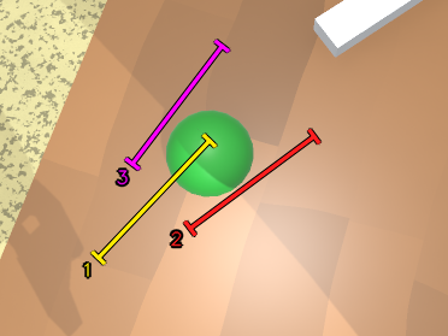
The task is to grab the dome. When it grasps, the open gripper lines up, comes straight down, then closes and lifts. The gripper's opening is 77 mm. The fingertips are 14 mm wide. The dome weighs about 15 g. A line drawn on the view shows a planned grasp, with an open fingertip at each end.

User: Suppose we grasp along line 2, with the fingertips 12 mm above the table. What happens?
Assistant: The fingers miss it, and close on air.
